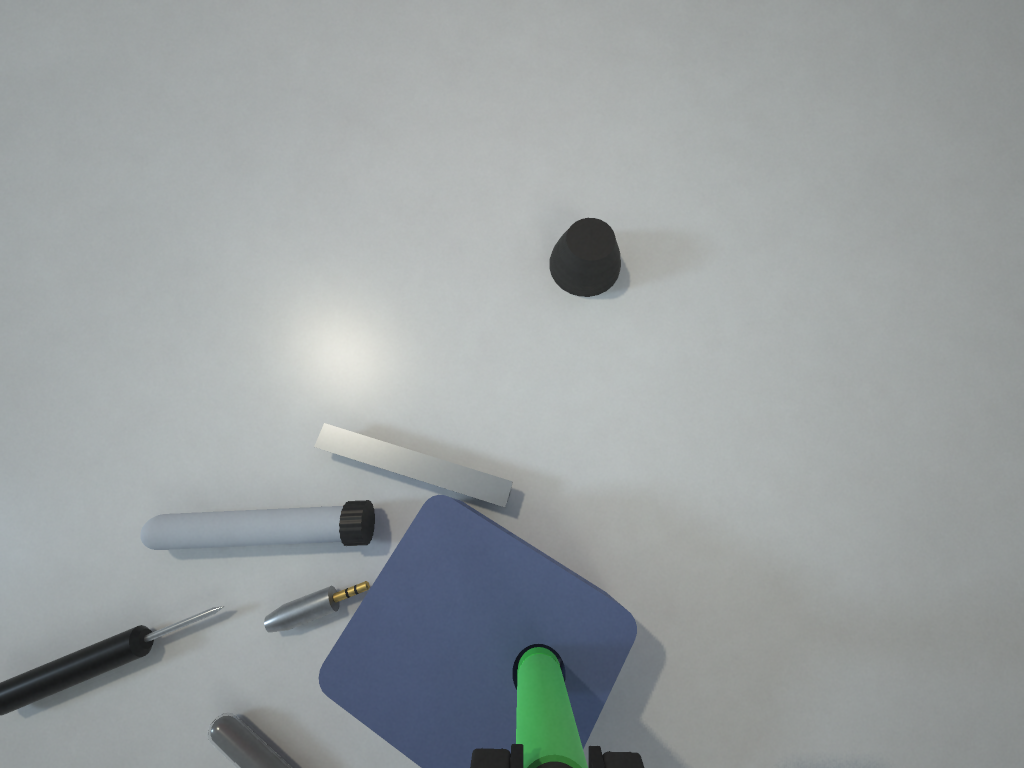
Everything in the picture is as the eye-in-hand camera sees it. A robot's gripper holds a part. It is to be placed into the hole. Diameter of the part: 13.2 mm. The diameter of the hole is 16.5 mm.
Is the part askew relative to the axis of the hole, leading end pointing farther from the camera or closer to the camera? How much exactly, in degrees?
0 deg

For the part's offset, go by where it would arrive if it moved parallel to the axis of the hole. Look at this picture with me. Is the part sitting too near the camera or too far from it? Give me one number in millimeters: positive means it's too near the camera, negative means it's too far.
+1.2 mm

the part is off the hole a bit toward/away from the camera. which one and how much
toward, 1.2 mm

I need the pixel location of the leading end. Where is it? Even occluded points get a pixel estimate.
(539, 670)

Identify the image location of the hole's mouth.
(538, 673)

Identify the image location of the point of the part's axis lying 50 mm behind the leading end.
(548, 743)

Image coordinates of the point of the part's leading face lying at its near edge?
(537, 650)

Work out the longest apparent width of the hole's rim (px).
61 px

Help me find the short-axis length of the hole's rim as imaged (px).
53 px

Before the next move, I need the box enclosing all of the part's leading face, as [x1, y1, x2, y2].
[521, 650, 556, 690]

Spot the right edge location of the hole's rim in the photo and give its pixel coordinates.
(565, 670)

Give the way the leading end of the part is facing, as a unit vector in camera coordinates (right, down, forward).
[0.01, 0.29, 0.96]

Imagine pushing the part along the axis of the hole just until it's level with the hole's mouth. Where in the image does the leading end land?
(538, 669)

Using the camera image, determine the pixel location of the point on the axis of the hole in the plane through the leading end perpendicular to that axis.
(539, 674)
